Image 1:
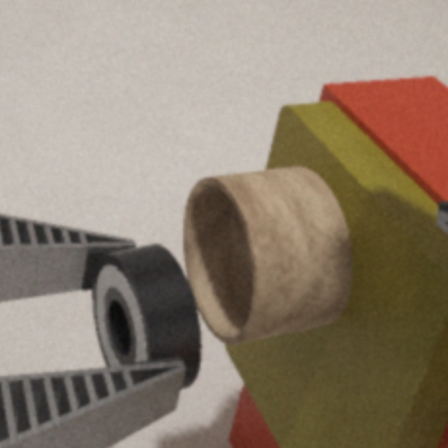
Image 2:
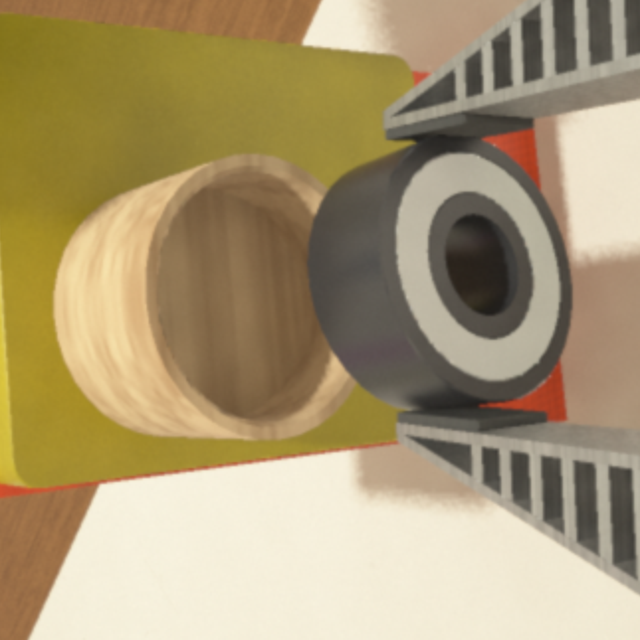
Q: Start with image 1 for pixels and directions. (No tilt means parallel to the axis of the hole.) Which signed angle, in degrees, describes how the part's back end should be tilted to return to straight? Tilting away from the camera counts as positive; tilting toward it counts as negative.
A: +2.6°
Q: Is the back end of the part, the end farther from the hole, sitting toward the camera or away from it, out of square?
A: Toward the camera
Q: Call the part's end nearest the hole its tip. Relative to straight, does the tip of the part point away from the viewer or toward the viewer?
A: away
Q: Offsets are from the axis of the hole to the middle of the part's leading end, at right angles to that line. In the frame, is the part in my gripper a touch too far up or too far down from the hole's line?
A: down
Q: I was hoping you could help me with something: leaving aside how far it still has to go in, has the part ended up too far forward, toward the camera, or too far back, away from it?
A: back
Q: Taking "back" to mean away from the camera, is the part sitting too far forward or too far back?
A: too far back
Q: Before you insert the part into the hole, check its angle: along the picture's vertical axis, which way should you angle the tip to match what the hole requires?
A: Down
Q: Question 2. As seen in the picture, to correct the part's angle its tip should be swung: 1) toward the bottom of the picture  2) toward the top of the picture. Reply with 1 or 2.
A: 1
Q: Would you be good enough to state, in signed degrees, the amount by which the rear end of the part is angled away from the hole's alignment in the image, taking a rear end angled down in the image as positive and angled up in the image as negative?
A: +3.9°
